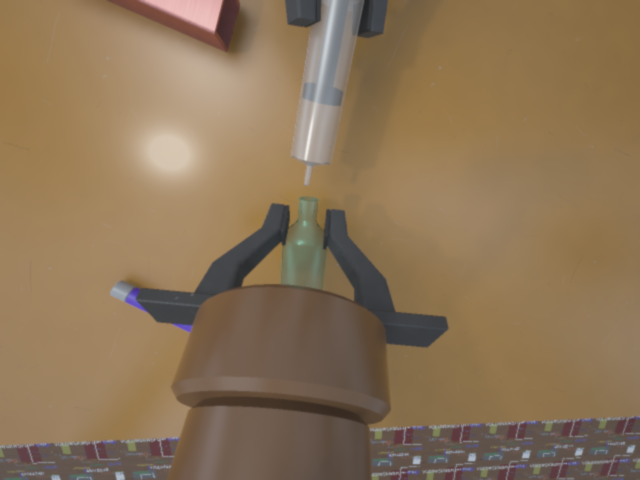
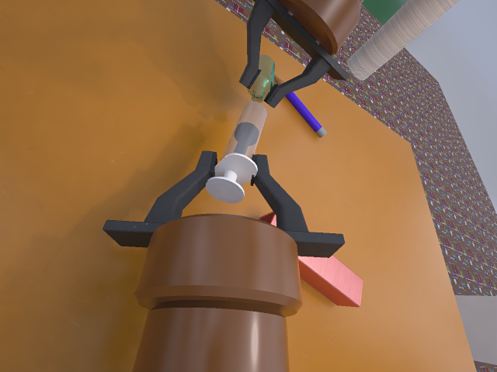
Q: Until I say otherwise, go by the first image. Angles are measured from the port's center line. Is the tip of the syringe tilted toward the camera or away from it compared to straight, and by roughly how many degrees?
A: Toward the camera, 3°

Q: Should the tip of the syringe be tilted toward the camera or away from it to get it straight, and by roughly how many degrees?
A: Away from the camera, 3°

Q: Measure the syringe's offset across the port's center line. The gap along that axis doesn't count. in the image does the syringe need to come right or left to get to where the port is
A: right

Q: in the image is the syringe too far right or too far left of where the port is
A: too far left

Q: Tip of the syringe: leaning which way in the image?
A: Left

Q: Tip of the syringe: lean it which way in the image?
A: Right
